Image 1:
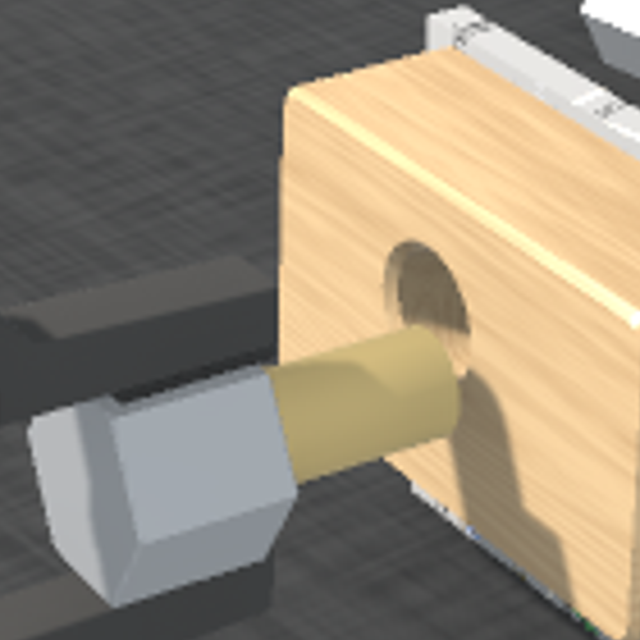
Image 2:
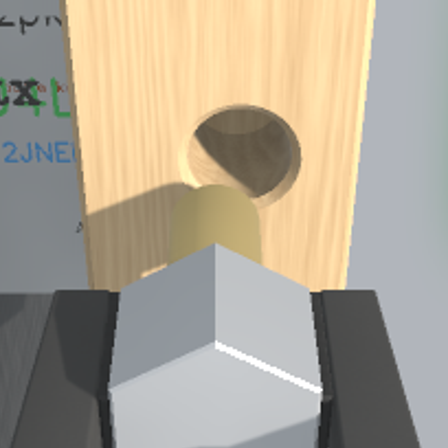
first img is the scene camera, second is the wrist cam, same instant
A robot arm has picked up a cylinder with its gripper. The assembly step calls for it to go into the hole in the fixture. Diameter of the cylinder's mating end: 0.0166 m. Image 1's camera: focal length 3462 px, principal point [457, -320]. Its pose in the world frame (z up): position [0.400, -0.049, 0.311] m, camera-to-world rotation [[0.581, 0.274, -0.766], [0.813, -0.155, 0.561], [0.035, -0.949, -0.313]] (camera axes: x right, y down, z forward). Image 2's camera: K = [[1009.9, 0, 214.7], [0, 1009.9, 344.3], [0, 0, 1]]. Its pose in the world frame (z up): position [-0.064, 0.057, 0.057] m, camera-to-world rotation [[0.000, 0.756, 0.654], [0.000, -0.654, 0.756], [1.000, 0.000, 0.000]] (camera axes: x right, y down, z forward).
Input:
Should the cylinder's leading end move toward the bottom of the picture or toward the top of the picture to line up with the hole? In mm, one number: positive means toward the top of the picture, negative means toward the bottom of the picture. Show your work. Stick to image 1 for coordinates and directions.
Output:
Tip at [428, 381], hole at [426, 315]
Gap along the axis ≈ 6.2 mm
Pushed straight in, it lands at [463, 370]
Its miss has a component of 63.8 px toward the bottom of the picture
Scale that way ≈ 6.93 px/mm
Offset = 63.8 / 6.93 = 9.2 mm
Final answer: 9.2
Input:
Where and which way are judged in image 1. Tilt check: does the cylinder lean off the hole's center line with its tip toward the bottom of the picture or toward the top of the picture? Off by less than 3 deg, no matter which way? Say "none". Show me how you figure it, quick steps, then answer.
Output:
Tip at [428, 381]
50 mm back along its center line: [122, 473]
If it were straight, that would be at [128, 479]
The difference has a component of 7.7 px toward the top of the picture
At about 7.44 px/mm, that's 7.7 / 7.44 = 1.0 mm
Its rear end leans asin(1.0 / 50) = 1° that way, so its tip points toward the bottom of the picture
Final answer: none
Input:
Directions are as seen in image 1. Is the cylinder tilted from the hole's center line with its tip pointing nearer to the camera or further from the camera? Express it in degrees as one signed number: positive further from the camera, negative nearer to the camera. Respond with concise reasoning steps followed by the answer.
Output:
Tip at [428, 381]
50 mm back along its center line: [122, 473]
If it were straight, that would be at [128, 479]
The difference has a component of 4.6 px further from the camera
At about 3.21 px/mm, that's 4.6 / 3.21 = 1.4 mm
Its rear end leans asin(1.4 / 50) = 2° that way, so its tip points nearer to the camera
Final answer: -2
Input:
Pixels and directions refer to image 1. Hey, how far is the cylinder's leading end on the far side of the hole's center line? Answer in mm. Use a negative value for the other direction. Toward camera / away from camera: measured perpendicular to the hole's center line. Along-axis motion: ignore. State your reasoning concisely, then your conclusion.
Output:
Image 1: tip at [428, 381], hole at [426, 315]
Image 2: tip at [215, 223], hole at [239, 160]
Let g be the gap along the axis, d the offset away from image 1's camera, and s the offset downward in image 1
s ≈ 9.2 mm
In image 1 it looks 2.5 mm out along the axis: 0.86 g + 0.52 d - 0.01 s = 2.5
In image 2 it looks 11.3 mm out along the axis: 0.51 g - 0.73 d + 0.46 s = 11.3
Solving: g = 6.2 mm, d = -5.3 mm
Final answer: -5.3
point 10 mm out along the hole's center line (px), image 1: [369, 332]
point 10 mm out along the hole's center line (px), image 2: [240, 190]
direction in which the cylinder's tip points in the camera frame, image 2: [0.00, -0.63, 0.78]
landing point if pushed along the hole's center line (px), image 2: [215, 205]
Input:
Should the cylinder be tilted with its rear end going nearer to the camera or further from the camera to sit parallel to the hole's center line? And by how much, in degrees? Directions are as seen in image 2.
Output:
2 deg further
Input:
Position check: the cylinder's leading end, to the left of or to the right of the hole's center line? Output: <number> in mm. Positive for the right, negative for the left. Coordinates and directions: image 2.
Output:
-4.7
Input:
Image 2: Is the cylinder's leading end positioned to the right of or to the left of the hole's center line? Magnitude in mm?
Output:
4.7 mm left
